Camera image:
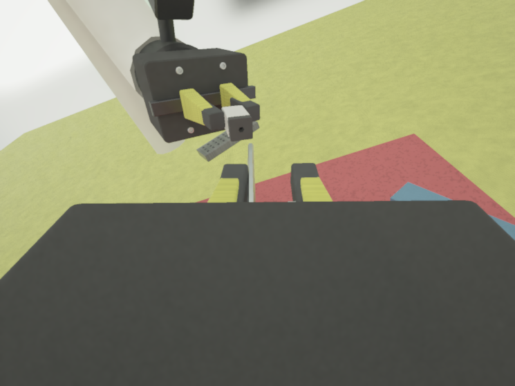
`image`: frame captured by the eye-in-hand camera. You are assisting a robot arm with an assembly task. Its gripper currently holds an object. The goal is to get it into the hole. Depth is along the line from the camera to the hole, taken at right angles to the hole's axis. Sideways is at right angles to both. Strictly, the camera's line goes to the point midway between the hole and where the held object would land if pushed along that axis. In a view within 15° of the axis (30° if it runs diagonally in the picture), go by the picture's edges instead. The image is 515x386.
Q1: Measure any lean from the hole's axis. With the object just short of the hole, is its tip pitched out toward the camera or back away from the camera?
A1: Back away from the camera

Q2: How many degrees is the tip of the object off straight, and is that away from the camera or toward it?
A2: 8°, away from the camera

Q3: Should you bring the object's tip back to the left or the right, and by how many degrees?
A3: The left, 12°
